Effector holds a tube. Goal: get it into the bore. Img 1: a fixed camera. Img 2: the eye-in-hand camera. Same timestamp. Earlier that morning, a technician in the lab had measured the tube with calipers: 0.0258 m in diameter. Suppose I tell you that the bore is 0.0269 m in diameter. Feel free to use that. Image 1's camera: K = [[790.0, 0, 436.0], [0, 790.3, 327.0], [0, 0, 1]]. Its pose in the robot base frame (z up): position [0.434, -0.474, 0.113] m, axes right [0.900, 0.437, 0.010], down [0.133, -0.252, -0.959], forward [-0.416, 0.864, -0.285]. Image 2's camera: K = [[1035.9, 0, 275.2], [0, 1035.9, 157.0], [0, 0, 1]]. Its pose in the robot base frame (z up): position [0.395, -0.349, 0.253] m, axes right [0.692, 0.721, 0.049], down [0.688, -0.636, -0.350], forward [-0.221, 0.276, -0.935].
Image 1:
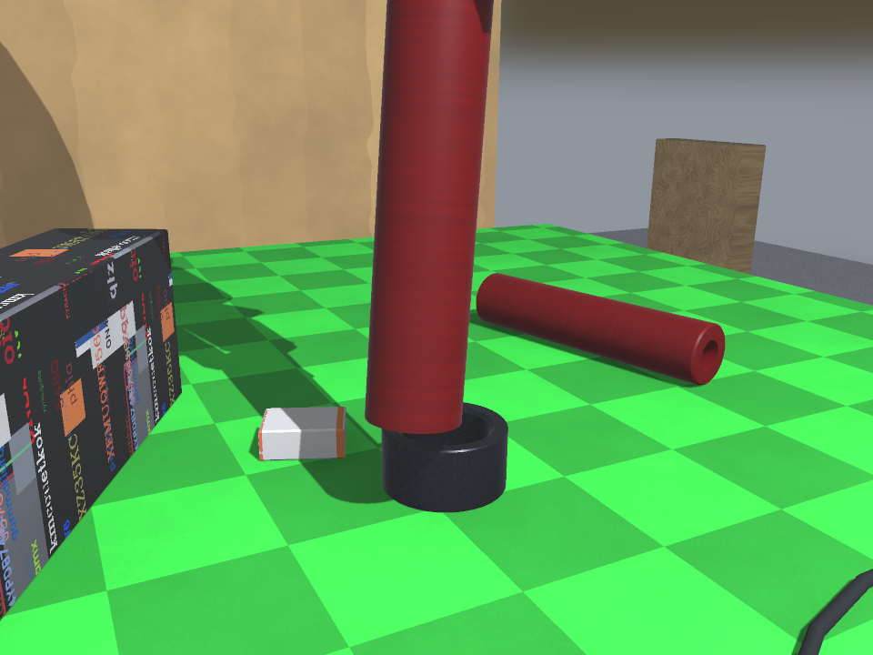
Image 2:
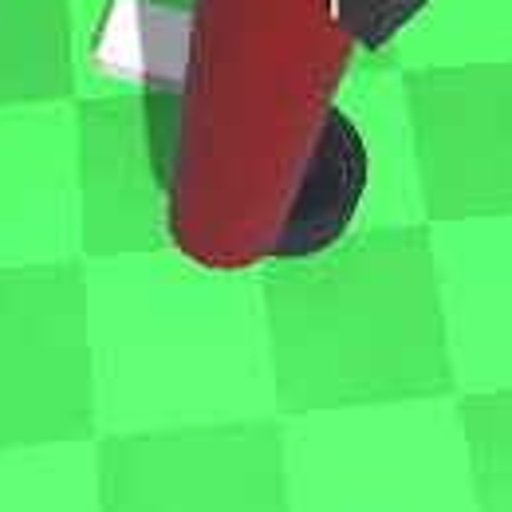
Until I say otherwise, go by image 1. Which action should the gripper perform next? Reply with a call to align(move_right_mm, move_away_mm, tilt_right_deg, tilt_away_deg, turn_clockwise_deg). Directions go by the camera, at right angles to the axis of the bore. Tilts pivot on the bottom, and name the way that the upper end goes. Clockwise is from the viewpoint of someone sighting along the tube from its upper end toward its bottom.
align(8.9, 21.5, -3, -6, 0)
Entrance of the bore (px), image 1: [444, 423]
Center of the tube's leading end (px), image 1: [413, 418]
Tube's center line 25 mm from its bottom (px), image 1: [419, 326]
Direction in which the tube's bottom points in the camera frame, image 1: [-0.07, 0.98, 0.18]
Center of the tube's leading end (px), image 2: [224, 216]
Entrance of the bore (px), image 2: [291, 162]
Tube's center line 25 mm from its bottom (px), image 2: [236, 170]
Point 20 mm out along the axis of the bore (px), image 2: [296, 131]
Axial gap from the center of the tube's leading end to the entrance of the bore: 10.8 mm
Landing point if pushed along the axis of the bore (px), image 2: [224, 230]
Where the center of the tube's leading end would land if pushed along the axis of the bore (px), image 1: [413, 455]
